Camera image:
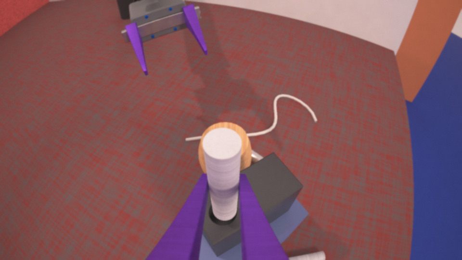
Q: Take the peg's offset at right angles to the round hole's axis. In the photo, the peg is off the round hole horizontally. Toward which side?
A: The right side

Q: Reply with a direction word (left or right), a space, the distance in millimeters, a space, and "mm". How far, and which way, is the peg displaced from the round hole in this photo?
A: right 1 mm

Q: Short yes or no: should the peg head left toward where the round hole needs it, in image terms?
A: Yes

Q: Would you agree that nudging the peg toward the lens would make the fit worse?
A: Yes
